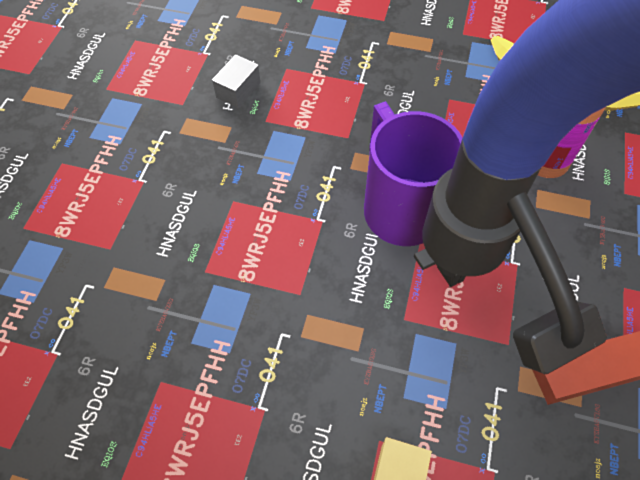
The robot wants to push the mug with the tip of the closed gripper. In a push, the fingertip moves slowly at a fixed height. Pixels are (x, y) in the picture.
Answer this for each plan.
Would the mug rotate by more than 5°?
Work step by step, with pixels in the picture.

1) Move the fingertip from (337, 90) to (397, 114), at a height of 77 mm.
Center of mass: (406, 180)
Looking along the push, its line passes 38 mm left of the center of mass.
Pushing on the left turns it clockwise.
Answer: Yes
